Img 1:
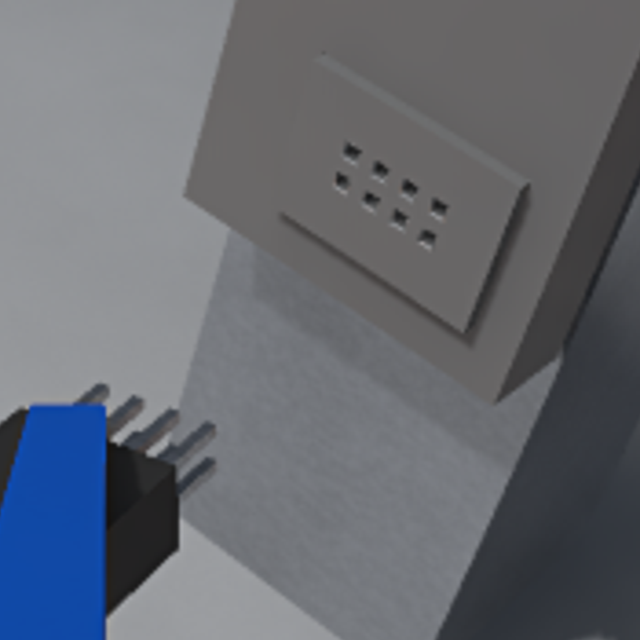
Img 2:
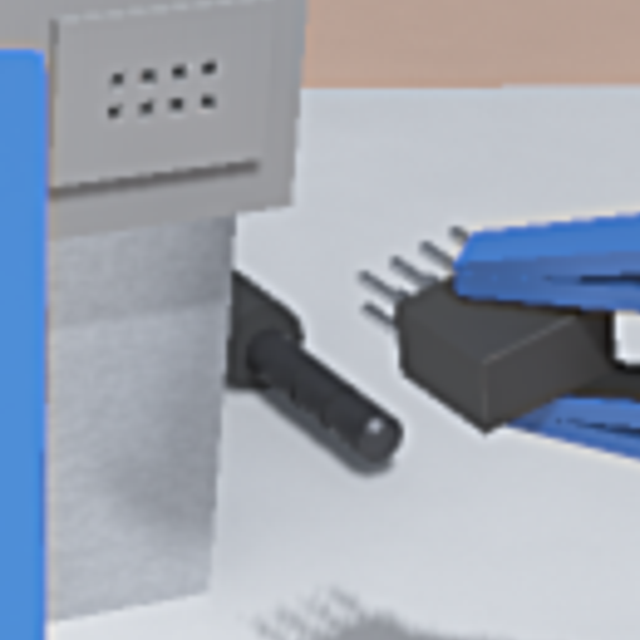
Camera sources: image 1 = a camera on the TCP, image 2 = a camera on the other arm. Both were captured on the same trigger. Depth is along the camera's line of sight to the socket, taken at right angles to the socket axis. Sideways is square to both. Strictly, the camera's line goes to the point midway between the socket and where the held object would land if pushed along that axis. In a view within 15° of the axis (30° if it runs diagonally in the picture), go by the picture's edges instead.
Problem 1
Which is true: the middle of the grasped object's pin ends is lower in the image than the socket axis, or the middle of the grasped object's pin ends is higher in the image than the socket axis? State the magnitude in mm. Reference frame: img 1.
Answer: 7.0 mm lower

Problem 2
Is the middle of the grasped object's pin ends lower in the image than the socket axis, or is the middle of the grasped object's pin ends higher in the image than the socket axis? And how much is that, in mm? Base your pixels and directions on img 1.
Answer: 7.0 mm lower

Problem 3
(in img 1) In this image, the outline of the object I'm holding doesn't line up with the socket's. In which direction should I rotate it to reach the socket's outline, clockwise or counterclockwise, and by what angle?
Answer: Clockwise, 15°.

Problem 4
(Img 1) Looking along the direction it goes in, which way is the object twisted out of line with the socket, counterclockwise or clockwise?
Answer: It's twisted 15° counterclockwise out of line.

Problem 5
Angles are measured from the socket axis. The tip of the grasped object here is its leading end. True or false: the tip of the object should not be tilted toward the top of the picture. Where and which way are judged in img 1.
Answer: True

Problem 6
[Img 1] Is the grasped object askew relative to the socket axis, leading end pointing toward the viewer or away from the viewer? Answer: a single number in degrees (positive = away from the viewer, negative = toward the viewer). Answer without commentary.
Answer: 1
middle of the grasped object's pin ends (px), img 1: (157, 426)
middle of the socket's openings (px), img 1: (389, 196)
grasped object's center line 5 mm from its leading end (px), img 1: (122, 457)
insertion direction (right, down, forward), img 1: [0.65, -0.45, 0.61]
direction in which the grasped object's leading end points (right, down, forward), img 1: [0.58, -0.55, 0.60]
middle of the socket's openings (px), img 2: (163, 92)
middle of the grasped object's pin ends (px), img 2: (409, 270)
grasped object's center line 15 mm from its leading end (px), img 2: (509, 338)
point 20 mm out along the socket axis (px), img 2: (258, 160)
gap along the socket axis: 39.9 mm
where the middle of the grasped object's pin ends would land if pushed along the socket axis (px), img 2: (208, 126)
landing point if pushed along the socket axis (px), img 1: (421, 261)

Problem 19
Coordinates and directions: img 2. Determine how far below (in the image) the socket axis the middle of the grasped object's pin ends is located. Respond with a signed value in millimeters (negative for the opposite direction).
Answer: 0.2
